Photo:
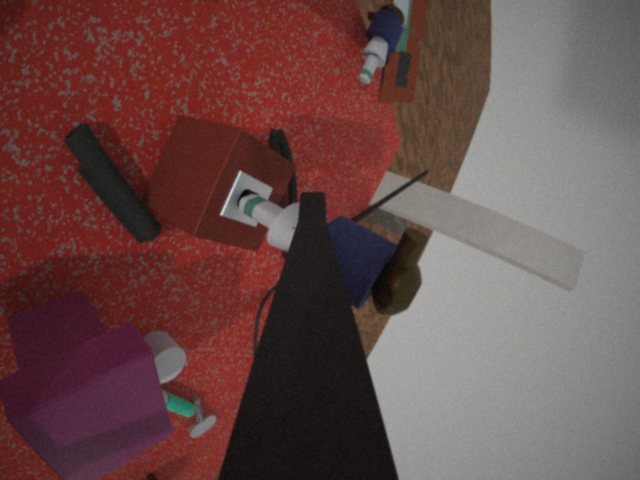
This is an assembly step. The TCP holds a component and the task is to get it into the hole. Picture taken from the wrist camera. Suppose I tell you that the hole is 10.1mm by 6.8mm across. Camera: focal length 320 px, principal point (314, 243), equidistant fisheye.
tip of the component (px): (246, 201)
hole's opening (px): (248, 200)
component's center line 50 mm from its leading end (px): (374, 273)
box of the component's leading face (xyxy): [238, 194, 253, 209]
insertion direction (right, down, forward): [-0.79, -0.38, 0.48]
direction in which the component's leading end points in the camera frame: [-0.82, -0.46, 0.32]
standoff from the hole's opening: 0.001 m
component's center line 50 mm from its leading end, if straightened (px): (373, 261)
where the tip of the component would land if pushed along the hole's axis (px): (244, 201)

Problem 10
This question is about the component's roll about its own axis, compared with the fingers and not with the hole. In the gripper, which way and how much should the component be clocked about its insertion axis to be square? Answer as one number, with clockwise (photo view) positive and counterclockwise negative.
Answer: -12°

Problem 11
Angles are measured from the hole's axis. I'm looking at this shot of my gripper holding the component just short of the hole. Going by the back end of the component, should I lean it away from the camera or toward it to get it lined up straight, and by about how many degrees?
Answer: Toward the camera, 10°

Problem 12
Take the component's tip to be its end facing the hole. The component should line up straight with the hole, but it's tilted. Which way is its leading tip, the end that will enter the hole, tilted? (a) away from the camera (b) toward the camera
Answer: b

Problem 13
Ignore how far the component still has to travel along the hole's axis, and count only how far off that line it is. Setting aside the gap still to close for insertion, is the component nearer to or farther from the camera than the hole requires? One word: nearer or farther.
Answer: nearer

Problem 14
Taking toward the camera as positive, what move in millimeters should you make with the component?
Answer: -2 mm

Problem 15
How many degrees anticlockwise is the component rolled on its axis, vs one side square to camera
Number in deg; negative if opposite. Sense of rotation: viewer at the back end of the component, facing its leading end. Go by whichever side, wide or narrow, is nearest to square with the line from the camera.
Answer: 32

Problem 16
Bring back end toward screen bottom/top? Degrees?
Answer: Toward screen top, 4°

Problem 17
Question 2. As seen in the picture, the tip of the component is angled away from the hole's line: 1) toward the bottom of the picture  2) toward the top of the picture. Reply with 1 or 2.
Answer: 2

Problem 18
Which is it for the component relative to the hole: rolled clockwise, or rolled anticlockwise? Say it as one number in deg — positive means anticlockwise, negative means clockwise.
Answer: 28

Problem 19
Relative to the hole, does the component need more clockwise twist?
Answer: Yes.
